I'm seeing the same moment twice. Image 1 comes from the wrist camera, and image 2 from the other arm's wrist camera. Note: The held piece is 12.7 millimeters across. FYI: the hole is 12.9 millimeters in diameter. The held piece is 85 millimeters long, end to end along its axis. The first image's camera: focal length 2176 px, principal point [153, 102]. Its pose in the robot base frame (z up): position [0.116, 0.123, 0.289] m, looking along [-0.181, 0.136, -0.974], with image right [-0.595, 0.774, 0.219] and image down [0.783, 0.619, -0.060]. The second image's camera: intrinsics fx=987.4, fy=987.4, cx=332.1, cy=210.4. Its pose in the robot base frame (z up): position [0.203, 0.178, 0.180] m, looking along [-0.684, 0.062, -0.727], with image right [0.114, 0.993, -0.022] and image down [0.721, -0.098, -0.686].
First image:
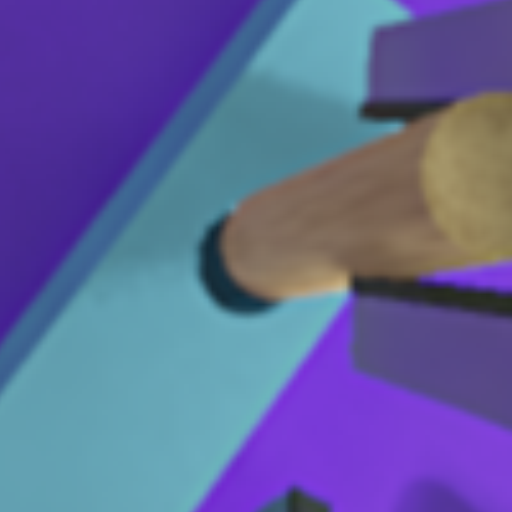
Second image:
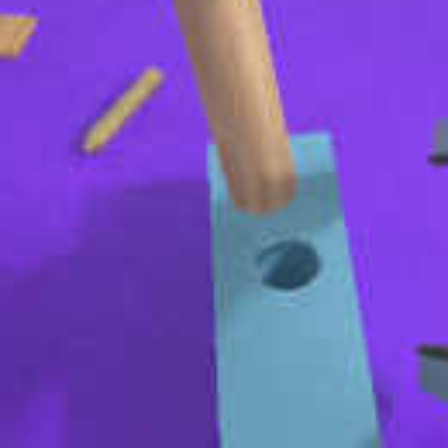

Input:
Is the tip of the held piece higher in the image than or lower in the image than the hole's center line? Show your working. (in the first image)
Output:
Tip at [278, 243], hole at [248, 262]
Gap along the axis ≈ 20.9 mm
Pushed straight in, it lands at [231, 242]
Its miss has a component of 19.2 px up in the image
Scale that way ≈ 8.22 px/mm
Offset = 19.2 / 8.22 = 2.3 mm
Answer: Higher

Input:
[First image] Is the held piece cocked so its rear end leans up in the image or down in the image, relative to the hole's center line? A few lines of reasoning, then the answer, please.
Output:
Tip at [278, 243]
50 mm back along its center line: [387, 211]
If it were straight, that would be at [430, 245]
The difference has a component of 34.2 px up in the image
At about 11.12 px/mm, that's 34.2 / 11.12 = 3.1 mm
Its rear end leans asin(3.1 / 50) = 4° that way, so its tip points down in the image
Answer: Up

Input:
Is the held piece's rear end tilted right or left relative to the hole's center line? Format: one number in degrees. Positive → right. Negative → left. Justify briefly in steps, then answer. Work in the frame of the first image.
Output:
Tip at [278, 243]
50 mm back along its center line: [387, 211]
If it were straight, that would be at [430, 245]
The difference has a component of 41.7 px left
At about 10.55 px/mm, that's 41.7 / 10.55 = 4.0 mm
Its rear end leans asin(4.0 / 50) = 5° that way, so its tip points right
Answer: -5

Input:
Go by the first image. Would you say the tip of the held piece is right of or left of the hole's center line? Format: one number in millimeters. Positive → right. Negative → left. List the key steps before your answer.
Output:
Tip at [278, 243], hole at [248, 262]
Gap along the axis ≈ 20.9 mm
Pushed straight in, it lands at [231, 242]
Its miss has a component of 16.7 px left
Scale that way ≈ 7.93 px/mm
Offset = 16.7 / 7.93 = 2.1 mm
Answer: -2.1

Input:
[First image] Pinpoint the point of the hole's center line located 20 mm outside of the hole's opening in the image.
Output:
[294, 264]

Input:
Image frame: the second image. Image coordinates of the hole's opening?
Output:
[286, 263]

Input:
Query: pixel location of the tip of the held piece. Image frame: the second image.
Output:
[263, 188]

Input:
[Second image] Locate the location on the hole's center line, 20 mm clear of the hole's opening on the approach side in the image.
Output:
[280, 192]

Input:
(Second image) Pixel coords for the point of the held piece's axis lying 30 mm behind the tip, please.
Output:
[230, 59]

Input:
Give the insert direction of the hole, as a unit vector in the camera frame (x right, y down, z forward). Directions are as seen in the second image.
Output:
[0.02, 0.69, 0.73]

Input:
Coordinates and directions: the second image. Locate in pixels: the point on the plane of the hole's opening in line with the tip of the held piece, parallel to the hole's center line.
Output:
[271, 262]
